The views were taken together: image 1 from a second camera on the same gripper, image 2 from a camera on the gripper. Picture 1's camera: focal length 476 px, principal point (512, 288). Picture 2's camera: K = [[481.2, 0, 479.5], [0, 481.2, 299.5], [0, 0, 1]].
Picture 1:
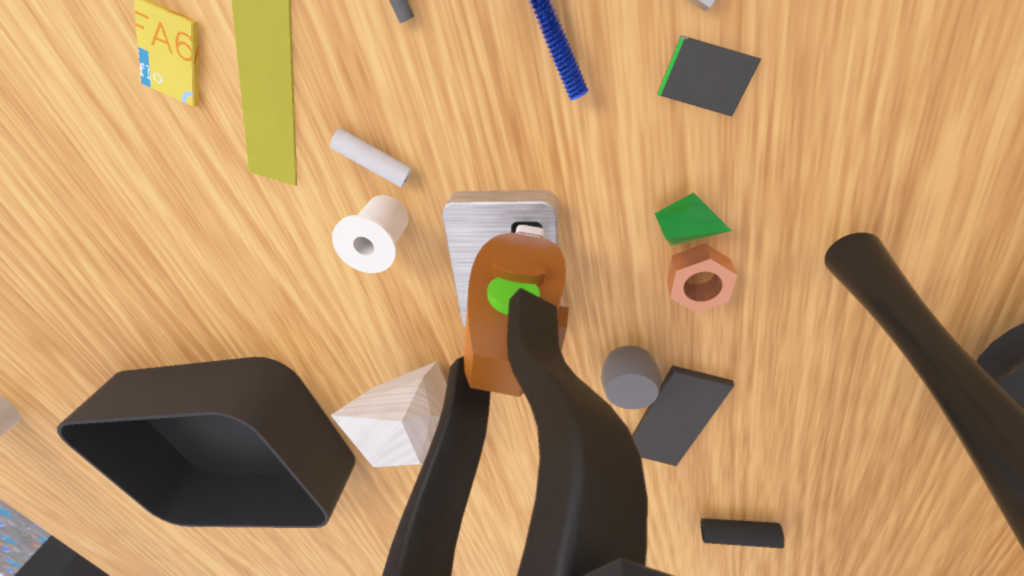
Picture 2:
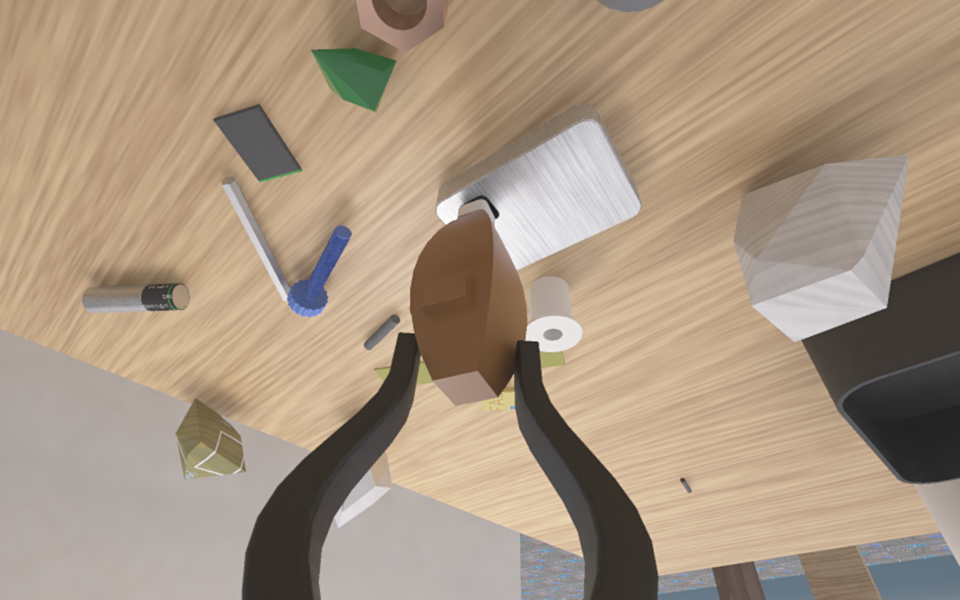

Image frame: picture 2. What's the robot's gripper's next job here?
Roll the held part 11° anticlockwise, as seen from its tail end. Shift the held part 0.11 cm to the right and 0.11 cm further from the camera. Then guide it straight in.

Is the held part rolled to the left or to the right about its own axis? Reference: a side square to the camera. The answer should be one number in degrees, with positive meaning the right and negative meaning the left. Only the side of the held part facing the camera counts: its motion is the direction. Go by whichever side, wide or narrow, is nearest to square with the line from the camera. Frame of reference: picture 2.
-27

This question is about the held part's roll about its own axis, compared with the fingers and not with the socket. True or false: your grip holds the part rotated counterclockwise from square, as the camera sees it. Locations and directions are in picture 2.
True

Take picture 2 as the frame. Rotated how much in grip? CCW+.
+27°
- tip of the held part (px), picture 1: (529, 238)
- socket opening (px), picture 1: (527, 235)
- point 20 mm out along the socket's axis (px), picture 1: (521, 259)
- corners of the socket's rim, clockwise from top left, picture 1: (511, 222), (541, 222), (542, 248), (513, 248)
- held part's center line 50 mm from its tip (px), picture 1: (513, 308)
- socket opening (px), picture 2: (479, 212)
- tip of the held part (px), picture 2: (476, 213)
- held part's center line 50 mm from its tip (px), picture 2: (471, 305)
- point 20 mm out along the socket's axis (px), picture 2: (477, 244)
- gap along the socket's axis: 0.26 cm
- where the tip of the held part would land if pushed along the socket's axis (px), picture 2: (476, 209)
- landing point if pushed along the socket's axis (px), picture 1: (530, 235)

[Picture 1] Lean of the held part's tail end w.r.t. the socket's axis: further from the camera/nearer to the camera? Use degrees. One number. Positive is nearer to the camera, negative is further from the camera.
0
